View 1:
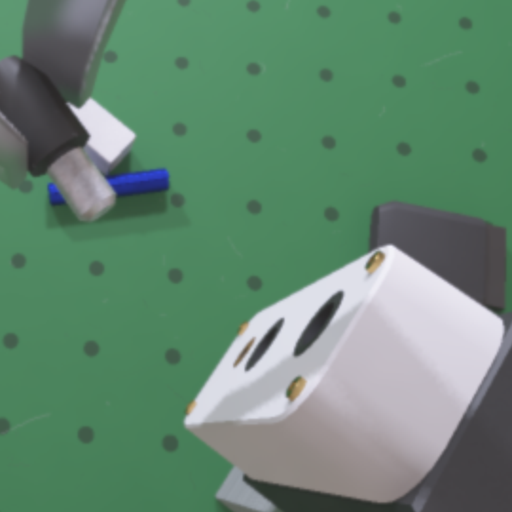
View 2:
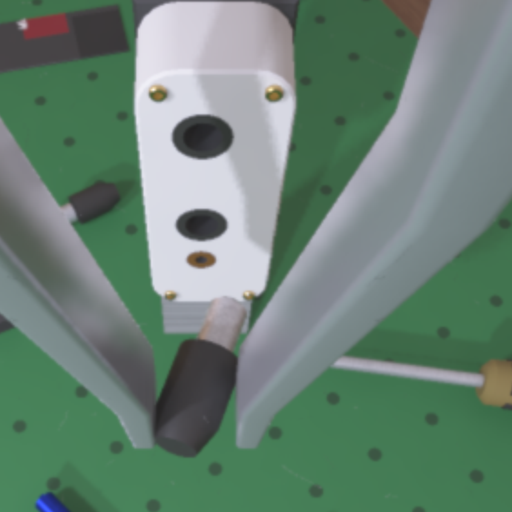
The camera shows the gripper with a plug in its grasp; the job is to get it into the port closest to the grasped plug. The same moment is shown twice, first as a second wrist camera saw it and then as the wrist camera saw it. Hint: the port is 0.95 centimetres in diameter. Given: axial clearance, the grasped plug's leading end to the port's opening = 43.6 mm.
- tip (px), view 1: [101, 212]
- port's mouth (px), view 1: [318, 323]
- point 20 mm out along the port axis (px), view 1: [225, 257]
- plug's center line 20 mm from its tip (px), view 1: [44, 132]
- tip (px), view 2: [230, 304]
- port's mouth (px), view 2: [202, 137]
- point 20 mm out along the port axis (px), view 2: [202, 207]
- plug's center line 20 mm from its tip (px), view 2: [201, 380]
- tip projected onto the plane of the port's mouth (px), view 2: [227, 147]
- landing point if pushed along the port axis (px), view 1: [294, 353]

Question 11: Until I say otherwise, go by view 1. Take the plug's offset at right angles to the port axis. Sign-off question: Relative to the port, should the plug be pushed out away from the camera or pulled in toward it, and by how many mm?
In toward the camera, 1 mm

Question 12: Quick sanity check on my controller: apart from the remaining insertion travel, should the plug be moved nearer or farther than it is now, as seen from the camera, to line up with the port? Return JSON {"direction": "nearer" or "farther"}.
{"direction": "nearer"}

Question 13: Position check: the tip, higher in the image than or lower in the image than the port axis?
lower

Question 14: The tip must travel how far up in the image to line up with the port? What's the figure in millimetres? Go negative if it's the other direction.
7

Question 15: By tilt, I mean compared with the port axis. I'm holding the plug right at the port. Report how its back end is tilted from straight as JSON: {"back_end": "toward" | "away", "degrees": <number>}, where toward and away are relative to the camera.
{"back_end": "away", "degrees": 5}

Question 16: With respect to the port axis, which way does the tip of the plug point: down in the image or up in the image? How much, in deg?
18 deg down

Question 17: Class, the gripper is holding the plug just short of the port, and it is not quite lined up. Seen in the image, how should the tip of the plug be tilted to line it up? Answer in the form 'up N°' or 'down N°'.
up 18°
